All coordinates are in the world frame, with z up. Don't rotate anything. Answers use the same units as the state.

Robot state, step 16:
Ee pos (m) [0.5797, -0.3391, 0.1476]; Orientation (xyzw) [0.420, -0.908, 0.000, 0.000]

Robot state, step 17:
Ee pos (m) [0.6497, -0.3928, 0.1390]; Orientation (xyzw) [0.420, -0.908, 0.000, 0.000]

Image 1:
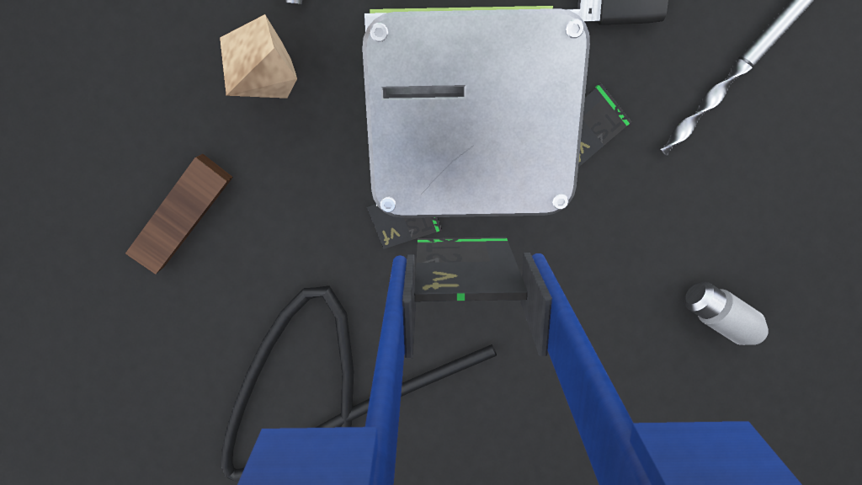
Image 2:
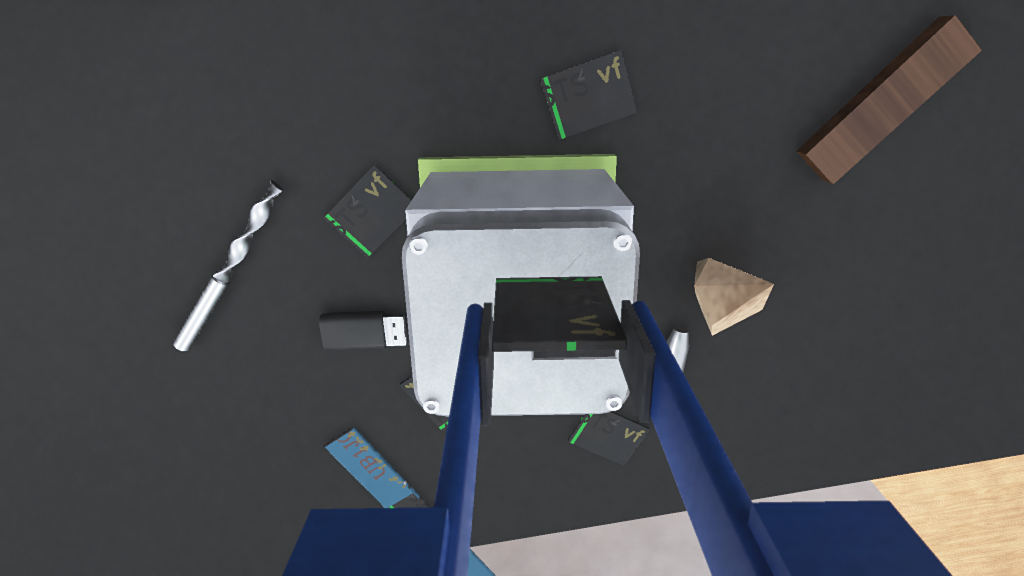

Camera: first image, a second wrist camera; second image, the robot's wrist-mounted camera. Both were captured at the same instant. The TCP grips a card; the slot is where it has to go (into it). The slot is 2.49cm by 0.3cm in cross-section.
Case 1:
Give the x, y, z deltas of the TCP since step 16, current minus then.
[0.0700, -0.0537, -0.0086]
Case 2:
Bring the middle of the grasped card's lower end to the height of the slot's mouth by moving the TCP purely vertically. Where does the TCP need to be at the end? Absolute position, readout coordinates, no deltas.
[0.6497, -0.3928, 0.1070]
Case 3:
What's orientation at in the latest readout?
[0.420, -0.908, 0.000, 0.000]
